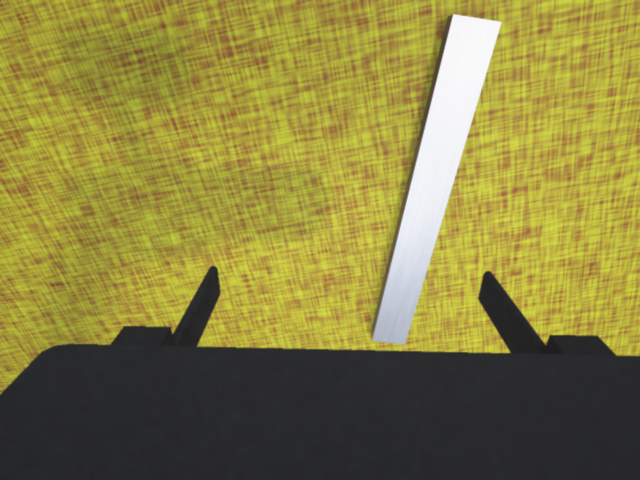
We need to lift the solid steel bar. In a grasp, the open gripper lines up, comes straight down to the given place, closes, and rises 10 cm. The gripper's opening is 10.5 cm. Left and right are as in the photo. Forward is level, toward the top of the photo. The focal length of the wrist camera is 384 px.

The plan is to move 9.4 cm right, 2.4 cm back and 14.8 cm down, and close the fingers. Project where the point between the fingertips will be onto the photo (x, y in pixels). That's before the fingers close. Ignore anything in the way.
(460, 207)

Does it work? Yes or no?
Yes

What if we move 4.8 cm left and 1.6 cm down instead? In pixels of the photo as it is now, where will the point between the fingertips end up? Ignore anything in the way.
(238, 262)

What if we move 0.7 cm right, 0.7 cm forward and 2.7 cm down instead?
(362, 239)

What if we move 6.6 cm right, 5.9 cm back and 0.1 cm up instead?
(488, 393)

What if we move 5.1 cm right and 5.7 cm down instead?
(440, 226)
